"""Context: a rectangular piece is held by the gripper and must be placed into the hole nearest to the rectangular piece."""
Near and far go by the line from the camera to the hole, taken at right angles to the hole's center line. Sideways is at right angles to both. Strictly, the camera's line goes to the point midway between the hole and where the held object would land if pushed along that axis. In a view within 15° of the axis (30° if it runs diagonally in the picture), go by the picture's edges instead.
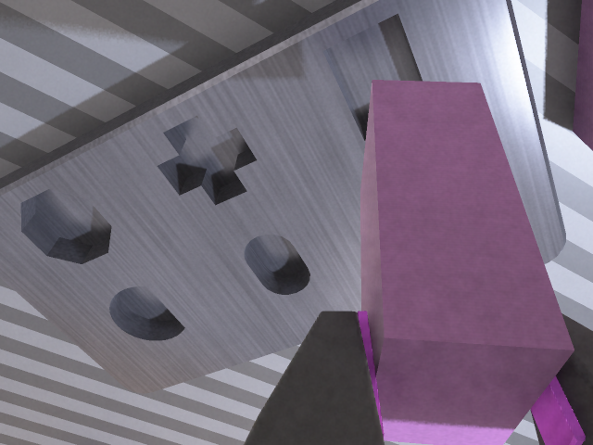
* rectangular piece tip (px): [413, 143]
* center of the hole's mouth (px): [380, 82]
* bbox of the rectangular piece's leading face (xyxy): [360, 79, 480, 196]
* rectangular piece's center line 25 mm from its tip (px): [425, 226]
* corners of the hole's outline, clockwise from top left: [322, 51], [398, 13], [433, 110], [364, 141]
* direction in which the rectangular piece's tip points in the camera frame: [0.08, -0.71, 0.70]
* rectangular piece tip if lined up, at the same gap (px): [406, 156]
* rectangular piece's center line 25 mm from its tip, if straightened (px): [439, 207]
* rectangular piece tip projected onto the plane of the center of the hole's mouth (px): [385, 71]
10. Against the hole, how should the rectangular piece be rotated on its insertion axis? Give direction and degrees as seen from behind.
Anticlockwise 27°
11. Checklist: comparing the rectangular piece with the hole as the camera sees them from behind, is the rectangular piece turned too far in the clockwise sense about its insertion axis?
Yes
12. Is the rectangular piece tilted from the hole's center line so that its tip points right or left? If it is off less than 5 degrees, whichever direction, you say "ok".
right
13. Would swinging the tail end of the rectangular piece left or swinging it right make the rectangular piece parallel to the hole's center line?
right
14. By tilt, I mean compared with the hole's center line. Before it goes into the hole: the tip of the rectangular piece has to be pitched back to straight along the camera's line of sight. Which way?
Away from the lens
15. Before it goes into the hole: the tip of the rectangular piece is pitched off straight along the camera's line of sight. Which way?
Toward the lens
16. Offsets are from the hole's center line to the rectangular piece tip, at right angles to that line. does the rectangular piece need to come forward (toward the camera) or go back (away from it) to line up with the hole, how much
back, 2.3 mm
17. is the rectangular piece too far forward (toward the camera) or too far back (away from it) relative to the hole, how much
too far forward, 2.3 mm
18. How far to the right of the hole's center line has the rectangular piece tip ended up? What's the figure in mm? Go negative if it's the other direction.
+2.5
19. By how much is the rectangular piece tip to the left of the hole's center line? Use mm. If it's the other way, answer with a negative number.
-2.5
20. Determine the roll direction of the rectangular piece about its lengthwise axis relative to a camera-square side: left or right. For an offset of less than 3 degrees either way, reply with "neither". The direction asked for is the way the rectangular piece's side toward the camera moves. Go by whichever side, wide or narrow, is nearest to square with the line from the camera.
right
